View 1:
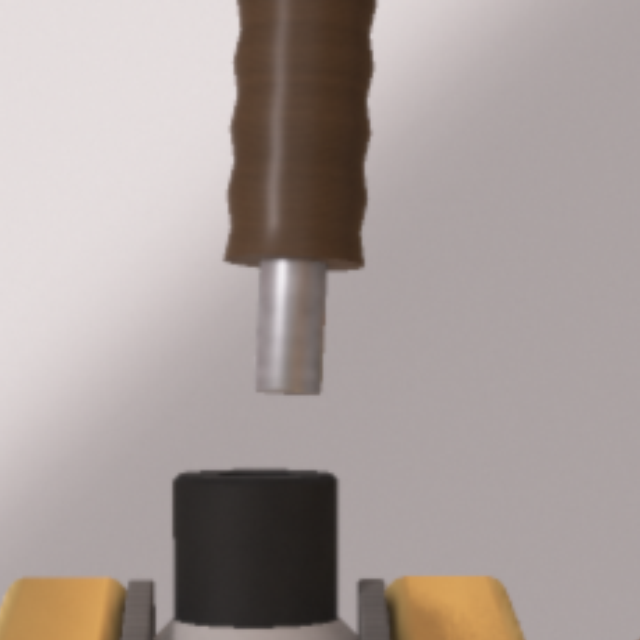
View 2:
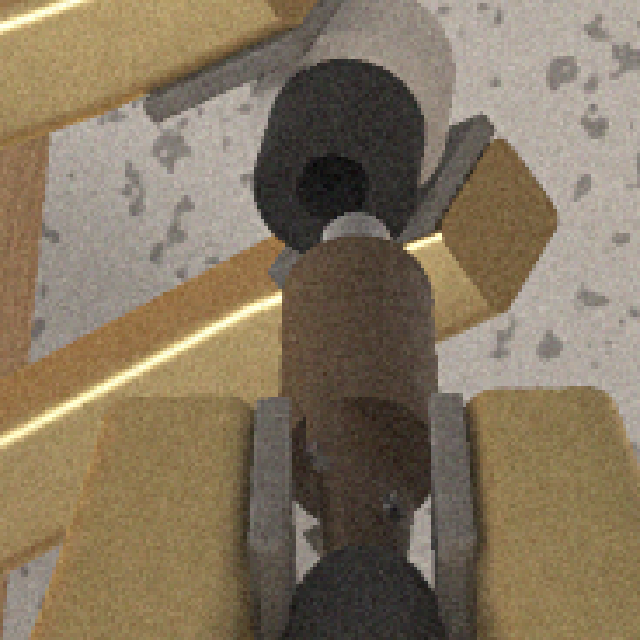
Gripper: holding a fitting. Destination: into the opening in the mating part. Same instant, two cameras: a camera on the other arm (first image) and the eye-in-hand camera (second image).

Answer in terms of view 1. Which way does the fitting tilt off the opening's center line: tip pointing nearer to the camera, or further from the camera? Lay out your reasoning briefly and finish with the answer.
Tip at [287, 392]
20 mm back along its center line: [301, 116]
If it were straight, that would be at [286, 113]
The difference has a component of 2.0 px further from the camera
At about 1.29 px/mm, that's 2.0 / 1.29 = 1.6 mm
Its tail end leans asin(1.6 / 20) = 5° that way, so its tip points nearer to the camera
So: nearer

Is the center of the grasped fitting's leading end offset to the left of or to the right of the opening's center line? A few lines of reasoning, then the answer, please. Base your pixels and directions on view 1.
Tip at [287, 392], opening at [255, 473]
Gap along the axis ≈ 5.8 mm
Pushed straight in, it lands at [287, 473]
Its miss has a component of 32.1 px to the right
Scale that way ≈ 13.92 px/mm
Offset = 32.1 / 13.92 = 2.3 mm
So: right

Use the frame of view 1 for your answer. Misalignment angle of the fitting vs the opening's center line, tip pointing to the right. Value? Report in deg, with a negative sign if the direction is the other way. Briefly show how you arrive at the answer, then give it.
Tip at [287, 392]
20 mm back along its center line: [301, 116]
If it were straight, that would be at [286, 113]
The difference has a component of 14.6 px to the right
At about 13.92 px/mm, that's 14.6 / 13.92 = 1.0 mm
Its tail end leans asin(1.0 / 20) = 3° that way, so its tip points to the left
So: -3

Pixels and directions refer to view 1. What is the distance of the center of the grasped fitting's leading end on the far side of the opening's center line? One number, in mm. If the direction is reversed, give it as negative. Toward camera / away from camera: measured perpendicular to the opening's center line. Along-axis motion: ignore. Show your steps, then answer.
View 1: tip at [287, 392], opening at [255, 473]
View 2: tip at [356, 242], opening at [334, 189]
Let g be the gap along the axis, d the offset away from view 1's camera, and s the offset to the right in view 1
s ≈ 2.3 mm
In view 1 it looks 5.8 mm out along the axis: 1.0 g + 0.06 d = 5.8
In view 2 it looks 2.3 mm across the axis (right is positive): 0.69 d + 0.72 s = 2.3
Solving: g = 5.7 mm, d = 0.9 mm
So: 0.9
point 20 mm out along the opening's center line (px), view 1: [254, 193]
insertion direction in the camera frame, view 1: [0.00, 1.00, 0.05]
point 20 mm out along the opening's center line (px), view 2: [305, 316]
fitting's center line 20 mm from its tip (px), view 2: [359, 378]
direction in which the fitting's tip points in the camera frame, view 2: [0.02, -0.43, 0.90]
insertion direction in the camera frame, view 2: [0.11, -0.43, 0.90]
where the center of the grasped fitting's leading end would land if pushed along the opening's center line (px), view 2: [363, 208]

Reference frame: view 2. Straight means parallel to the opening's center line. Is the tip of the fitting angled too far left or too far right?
Too far left

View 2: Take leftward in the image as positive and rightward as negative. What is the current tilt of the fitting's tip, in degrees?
5°

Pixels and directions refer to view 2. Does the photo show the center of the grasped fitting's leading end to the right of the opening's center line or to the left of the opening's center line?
right
